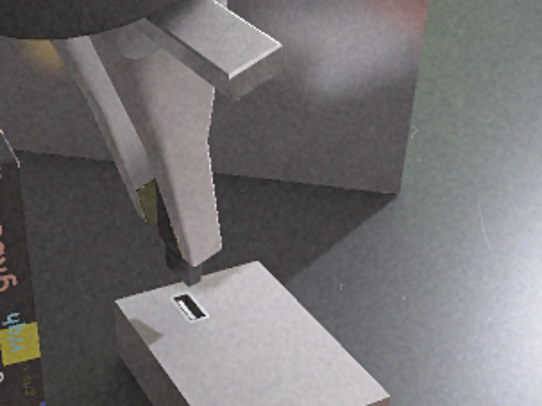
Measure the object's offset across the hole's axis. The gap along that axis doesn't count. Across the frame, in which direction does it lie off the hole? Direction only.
left

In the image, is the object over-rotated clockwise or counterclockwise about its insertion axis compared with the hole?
counterclockwise

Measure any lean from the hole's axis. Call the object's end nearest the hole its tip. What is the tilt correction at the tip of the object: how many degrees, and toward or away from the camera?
8.6° toward the camera

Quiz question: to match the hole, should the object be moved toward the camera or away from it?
Toward it
